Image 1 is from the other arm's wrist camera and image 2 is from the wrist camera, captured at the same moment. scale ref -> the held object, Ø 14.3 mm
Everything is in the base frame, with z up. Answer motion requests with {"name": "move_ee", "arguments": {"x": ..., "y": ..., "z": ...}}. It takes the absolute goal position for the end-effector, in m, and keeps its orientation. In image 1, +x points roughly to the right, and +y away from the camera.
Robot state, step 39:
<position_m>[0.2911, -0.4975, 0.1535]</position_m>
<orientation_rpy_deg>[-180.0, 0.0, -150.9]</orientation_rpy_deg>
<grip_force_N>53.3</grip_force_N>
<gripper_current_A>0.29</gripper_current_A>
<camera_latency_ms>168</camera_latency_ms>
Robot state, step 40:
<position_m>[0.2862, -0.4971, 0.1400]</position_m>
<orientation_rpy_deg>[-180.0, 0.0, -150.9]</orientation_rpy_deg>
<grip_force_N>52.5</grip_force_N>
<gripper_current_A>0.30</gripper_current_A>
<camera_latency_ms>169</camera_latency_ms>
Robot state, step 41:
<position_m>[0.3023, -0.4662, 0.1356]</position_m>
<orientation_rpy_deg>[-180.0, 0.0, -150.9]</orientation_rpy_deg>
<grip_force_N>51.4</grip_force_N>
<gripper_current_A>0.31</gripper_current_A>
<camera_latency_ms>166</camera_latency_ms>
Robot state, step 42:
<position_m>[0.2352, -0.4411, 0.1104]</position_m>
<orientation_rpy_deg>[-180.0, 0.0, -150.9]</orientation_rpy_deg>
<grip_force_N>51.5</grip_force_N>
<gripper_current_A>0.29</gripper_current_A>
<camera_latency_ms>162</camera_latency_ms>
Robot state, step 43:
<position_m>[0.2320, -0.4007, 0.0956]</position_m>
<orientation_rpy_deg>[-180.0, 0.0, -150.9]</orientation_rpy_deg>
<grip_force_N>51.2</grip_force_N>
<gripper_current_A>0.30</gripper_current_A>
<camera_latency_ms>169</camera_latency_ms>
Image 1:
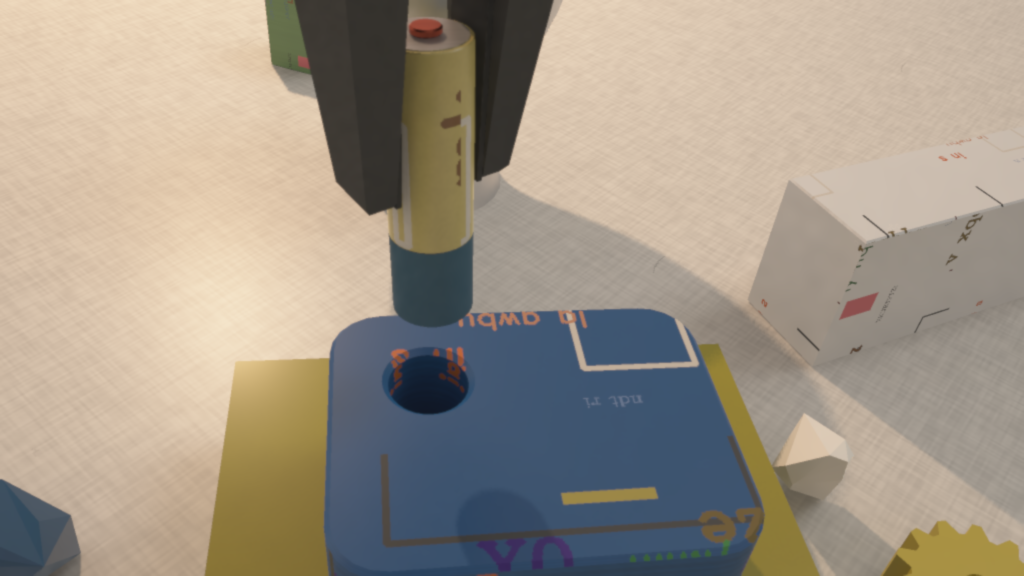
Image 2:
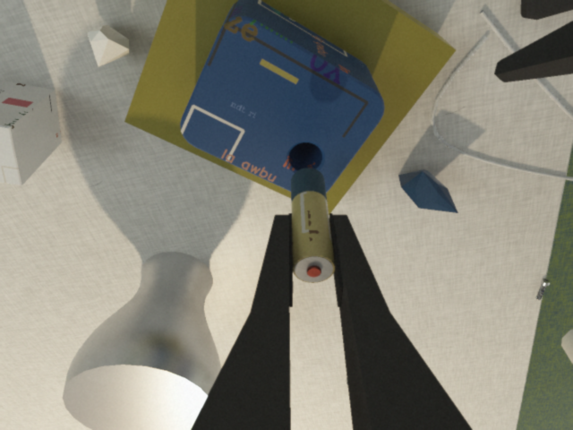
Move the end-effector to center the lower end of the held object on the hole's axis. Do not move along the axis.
{"name": "move_ee", "arguments": {"x": 0.2317, "y": -0.3999, "z": 0.0956}}
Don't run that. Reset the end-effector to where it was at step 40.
{"name": "move_ee", "arguments": {"x": 0.2862, "y": -0.4971, "z": 0.1400}}
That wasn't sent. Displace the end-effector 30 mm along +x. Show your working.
Now at [0.2320, -0.4007, 0.0956]
Move by [0.0300, 0.0000, 0.0000]
x: 0.2320 + 0.0300 = 0.2620
y: -0.4007 + 0.0000 = -0.4007
z: 0.0956 + 0.0000 = 0.0956
Final answer: {"name": "move_ee", "arguments": {"x": 0.2620, "y": -0.4007, "z": 0.0956}}
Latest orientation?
[-180.0, 0.0, -150.9]
